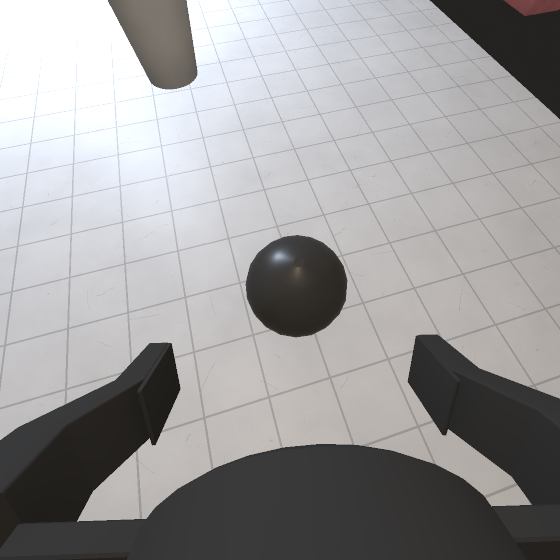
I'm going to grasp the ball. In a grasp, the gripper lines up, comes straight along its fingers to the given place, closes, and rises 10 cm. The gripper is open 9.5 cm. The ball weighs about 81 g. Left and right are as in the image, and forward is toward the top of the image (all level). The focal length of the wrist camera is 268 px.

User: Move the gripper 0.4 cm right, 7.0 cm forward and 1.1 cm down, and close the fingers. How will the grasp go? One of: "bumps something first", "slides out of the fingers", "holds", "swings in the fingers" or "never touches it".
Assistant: slides out of the fingers
